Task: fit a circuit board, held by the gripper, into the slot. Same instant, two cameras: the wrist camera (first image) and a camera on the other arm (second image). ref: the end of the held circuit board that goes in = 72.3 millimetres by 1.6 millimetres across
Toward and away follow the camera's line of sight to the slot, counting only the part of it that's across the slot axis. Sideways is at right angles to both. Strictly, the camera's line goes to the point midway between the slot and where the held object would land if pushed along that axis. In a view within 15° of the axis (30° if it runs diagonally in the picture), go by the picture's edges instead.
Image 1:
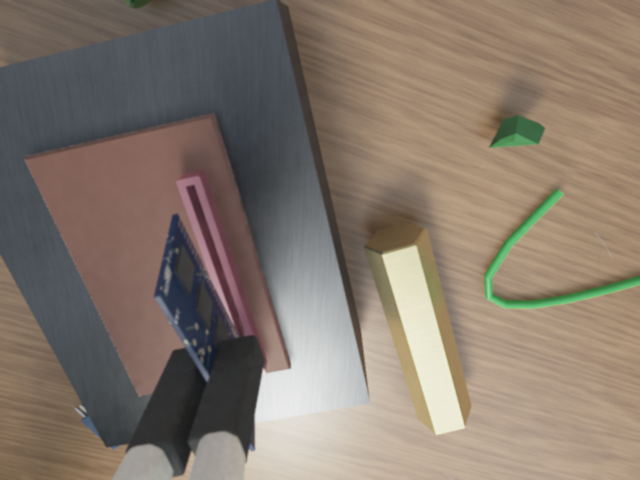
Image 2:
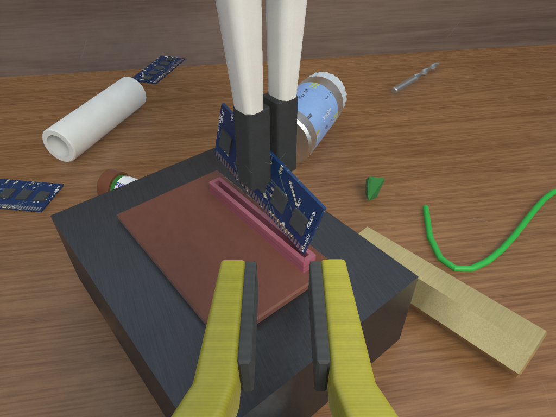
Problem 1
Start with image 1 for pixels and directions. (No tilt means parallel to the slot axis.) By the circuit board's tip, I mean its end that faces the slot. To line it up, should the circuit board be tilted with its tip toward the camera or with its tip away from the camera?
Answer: Tilt it 10° with its tip away from the camera.

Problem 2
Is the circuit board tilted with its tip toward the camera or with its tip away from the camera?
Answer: It's tilted 10° with its tip toward the camera.

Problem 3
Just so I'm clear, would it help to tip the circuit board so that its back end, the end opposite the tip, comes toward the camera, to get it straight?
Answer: Yes

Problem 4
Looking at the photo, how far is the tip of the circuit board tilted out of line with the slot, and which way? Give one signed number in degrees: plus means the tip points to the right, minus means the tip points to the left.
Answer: -12°

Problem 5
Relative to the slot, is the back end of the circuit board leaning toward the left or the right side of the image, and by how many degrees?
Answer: Toward the right side, 12 degrees
